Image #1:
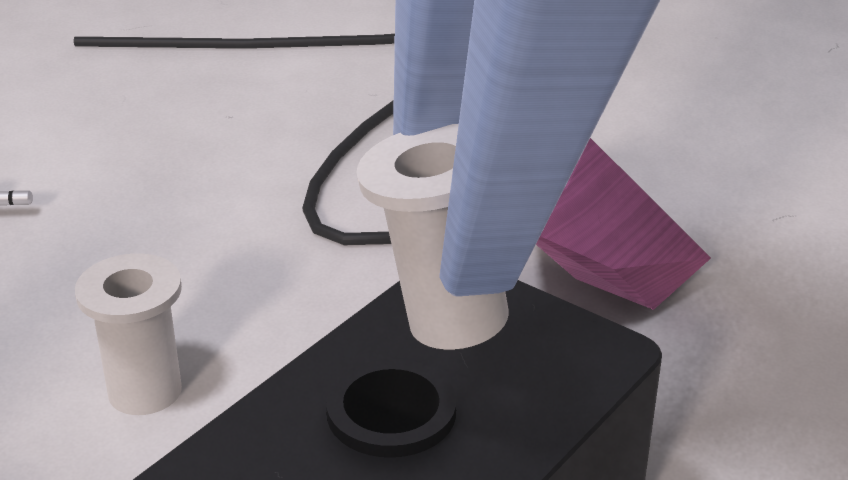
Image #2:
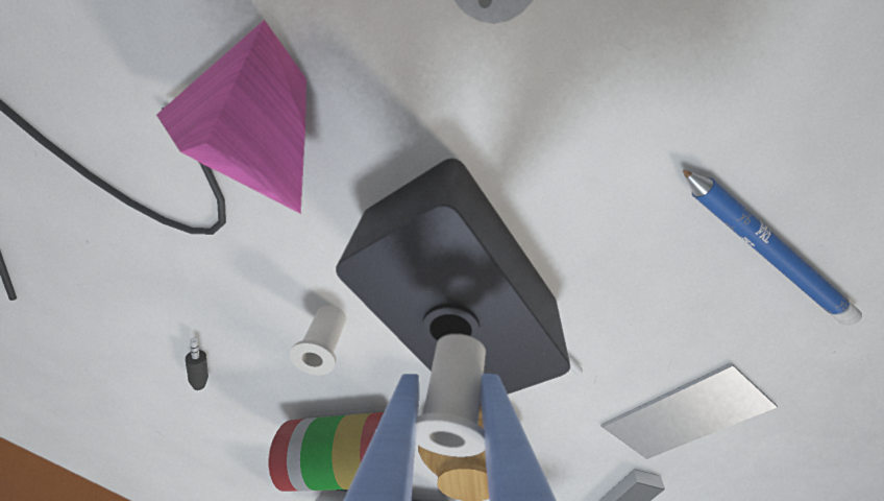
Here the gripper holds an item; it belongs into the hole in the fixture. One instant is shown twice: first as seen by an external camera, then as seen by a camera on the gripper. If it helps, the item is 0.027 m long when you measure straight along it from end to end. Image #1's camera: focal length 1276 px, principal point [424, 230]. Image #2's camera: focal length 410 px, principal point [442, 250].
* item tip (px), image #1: [458, 317]
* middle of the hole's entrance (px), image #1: [391, 400]
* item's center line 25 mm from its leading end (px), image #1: [431, 173]
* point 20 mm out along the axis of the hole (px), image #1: [389, 297]
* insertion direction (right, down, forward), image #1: [0.00, 0.83, 0.56]
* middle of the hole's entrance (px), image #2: [450, 330]
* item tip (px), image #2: [460, 349]
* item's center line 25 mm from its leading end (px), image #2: [448, 431]
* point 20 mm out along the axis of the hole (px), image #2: [445, 376]
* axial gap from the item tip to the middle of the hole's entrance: 17.2 mm
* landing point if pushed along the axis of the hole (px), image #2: [463, 310]
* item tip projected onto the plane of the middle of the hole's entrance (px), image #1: [457, 405]

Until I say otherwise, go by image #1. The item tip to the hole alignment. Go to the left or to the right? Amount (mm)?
left, 10.2 mm

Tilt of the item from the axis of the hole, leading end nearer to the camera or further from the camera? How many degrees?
nearer, 1 degree

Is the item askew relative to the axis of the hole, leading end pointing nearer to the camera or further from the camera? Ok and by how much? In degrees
nearer, 1 degree

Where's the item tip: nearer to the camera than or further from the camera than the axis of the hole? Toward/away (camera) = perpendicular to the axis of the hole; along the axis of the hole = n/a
nearer

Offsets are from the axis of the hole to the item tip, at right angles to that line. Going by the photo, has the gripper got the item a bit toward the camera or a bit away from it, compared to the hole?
A bit toward the camera, 1.2 mm.

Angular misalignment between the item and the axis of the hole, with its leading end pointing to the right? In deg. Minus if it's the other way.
10

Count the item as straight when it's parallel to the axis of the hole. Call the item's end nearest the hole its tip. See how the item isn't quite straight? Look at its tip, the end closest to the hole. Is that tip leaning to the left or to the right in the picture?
Right

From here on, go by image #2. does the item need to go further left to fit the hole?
yes

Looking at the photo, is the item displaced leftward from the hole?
No
